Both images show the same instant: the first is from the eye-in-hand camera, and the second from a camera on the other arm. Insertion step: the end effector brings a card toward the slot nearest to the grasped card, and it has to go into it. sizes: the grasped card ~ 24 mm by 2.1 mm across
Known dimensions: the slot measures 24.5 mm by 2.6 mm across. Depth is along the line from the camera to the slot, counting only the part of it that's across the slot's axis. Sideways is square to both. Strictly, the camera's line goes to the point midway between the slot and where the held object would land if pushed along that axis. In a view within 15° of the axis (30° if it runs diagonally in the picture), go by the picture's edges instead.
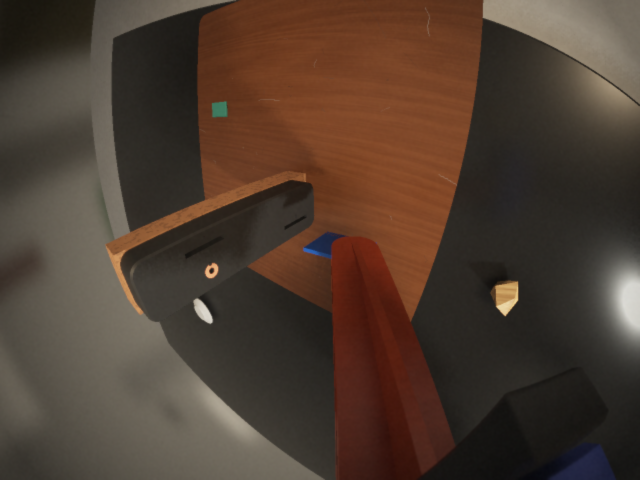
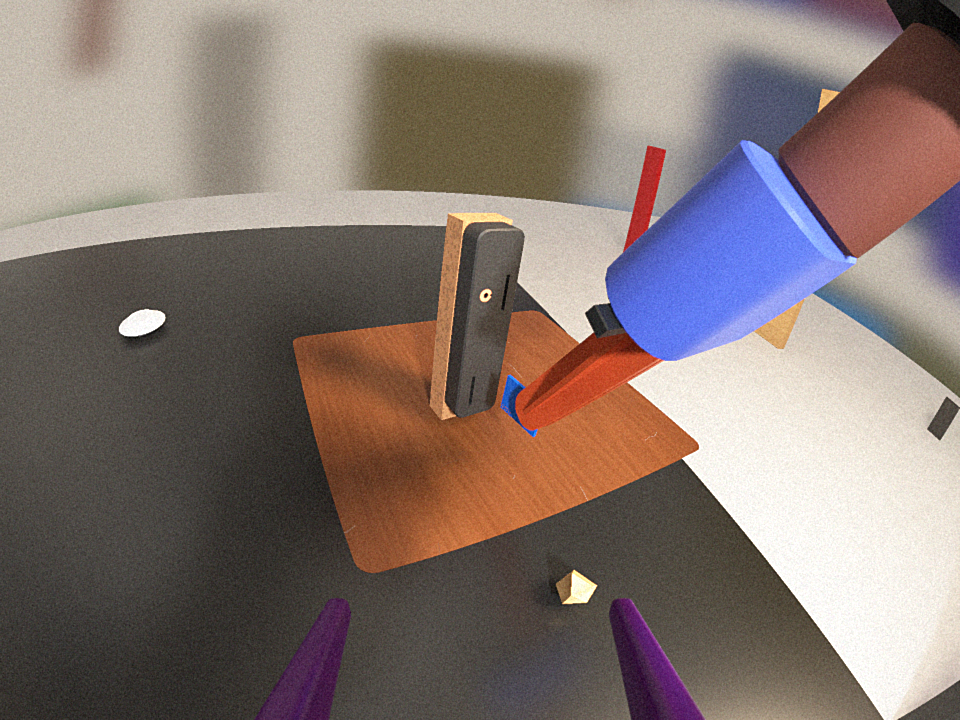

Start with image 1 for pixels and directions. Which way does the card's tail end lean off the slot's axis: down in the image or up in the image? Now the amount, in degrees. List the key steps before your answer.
Leading end at (315, 240)
10 mm back along its center line: (331, 244)
If it were straight, that would be at (330, 245)
The difference has a component of 0.9 px up in the image
At about 1.84 px/mm, that's 0.9 / 1.84 = 0.5 mm
Its tail end leans asin(0.5 / 10) = 3° that way, so its leading end points down in the image
So: Up, 3°
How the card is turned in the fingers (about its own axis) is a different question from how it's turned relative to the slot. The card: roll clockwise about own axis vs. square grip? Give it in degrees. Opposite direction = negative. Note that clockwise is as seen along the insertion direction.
0
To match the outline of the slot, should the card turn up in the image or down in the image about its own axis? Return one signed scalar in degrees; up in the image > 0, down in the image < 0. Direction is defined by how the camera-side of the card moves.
-2
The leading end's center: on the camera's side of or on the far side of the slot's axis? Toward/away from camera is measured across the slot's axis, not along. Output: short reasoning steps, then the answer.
Image 1: leading end at (315, 240), slot at (296, 221)
Image 2: leading end at (505, 391), slot at (471, 391)
Let g be the gap along the axis, d the offset away from image 1's camera, and s the offset downward in image 1
s ≈ 7.8 mm
In image 1 it looks 13.6 mm out along the axis: 0.81 g + 0.59 d - 0.02 s = 13.6
In image 2 it looks 14.9 mm across the axis (right is positive): -0.95 d - 0.31 s = 14.9
Solving: g = 30.3 mm, d = -18.2 mm
So: Camera's side
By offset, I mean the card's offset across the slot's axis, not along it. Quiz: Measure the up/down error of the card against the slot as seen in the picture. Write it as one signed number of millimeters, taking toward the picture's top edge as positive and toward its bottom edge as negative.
-7.8 mm
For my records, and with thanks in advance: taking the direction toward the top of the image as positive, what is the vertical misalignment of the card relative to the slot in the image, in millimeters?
-7.8 mm
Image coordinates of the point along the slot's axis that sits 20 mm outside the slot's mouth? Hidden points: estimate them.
(320, 228)
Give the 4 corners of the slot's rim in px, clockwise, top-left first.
(284, 226), (306, 214), (306, 217), (284, 230)
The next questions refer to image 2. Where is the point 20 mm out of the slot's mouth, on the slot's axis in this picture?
(487, 408)
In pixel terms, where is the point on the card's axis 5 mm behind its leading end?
(510, 395)
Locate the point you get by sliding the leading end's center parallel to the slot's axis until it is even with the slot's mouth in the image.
(479, 366)
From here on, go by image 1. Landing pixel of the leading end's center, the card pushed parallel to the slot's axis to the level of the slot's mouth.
(276, 228)
